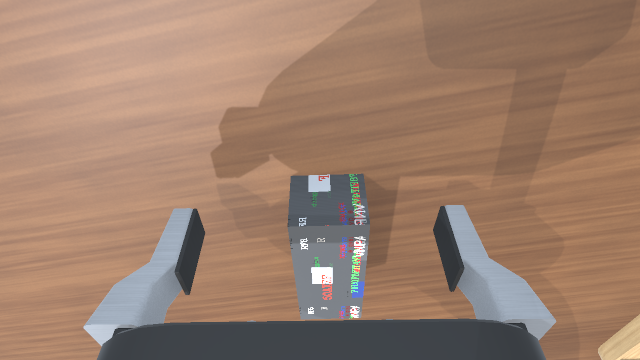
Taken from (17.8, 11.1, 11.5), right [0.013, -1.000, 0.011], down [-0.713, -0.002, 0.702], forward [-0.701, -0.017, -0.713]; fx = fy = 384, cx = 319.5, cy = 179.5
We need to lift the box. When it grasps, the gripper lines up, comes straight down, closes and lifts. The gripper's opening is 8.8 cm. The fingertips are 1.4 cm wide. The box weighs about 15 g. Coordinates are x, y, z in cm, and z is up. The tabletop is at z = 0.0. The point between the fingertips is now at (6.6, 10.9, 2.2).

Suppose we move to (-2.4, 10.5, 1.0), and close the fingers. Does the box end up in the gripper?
No

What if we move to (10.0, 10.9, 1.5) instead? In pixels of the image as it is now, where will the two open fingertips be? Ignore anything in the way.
(185, 136) and (454, 133)

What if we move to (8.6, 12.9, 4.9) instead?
(98, 249) and (405, 245)

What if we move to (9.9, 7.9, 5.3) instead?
(270, 231) and (608, 226)

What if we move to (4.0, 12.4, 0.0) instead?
(190, 219) and (380, 217)
